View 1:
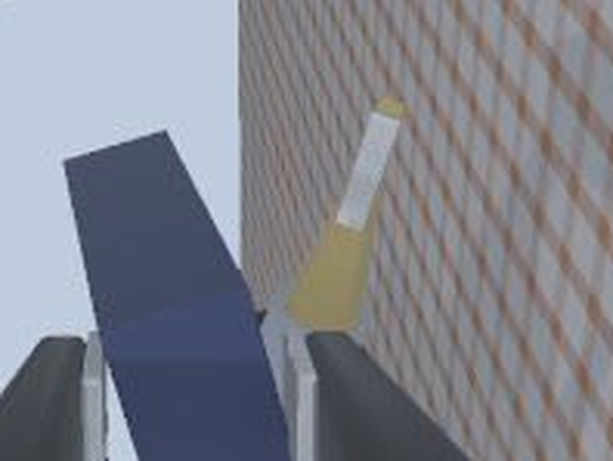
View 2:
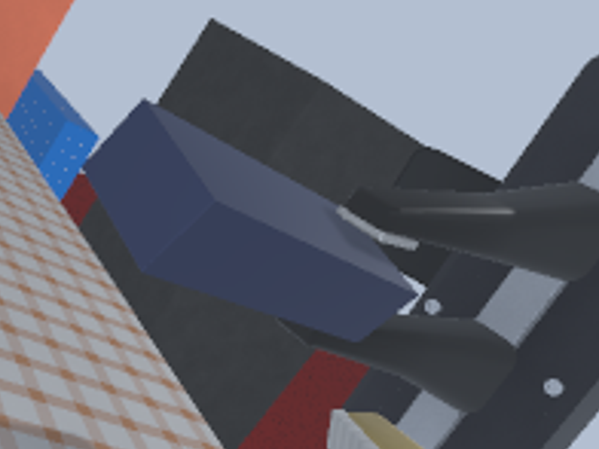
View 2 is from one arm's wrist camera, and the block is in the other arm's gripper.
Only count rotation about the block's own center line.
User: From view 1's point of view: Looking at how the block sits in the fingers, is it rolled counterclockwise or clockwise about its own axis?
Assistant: counterclockwise
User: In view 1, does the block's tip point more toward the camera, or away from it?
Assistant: away
